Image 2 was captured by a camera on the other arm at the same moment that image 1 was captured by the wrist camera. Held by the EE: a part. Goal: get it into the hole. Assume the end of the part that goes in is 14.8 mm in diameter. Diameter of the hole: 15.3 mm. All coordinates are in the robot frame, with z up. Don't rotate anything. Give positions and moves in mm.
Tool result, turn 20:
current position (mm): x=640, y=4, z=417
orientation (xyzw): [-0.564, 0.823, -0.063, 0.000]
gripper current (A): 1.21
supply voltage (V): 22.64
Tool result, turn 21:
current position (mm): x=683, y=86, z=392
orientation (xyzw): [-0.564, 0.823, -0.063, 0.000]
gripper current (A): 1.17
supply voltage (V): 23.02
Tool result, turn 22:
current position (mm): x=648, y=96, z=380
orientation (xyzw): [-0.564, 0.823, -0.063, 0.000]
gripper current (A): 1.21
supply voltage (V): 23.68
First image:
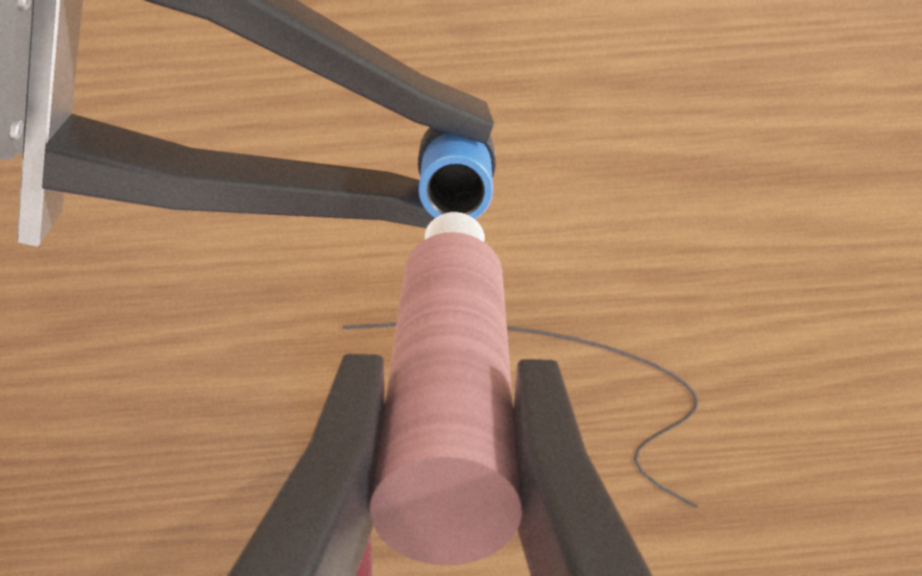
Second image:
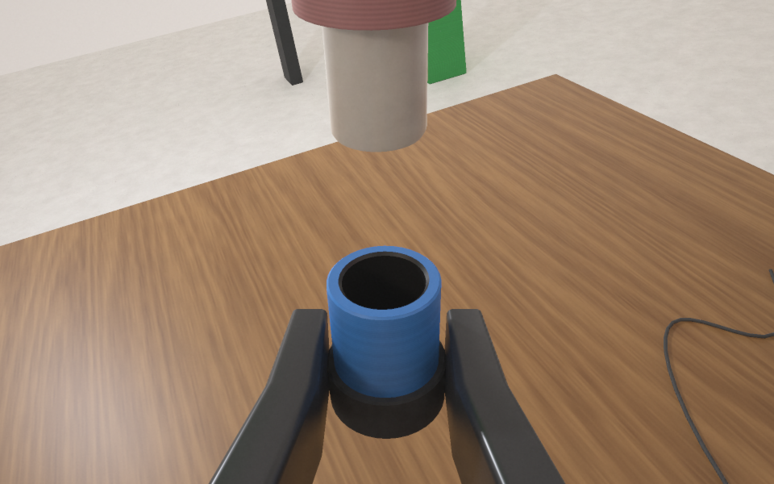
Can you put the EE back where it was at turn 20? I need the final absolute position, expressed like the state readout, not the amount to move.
x=640, y=4, z=417
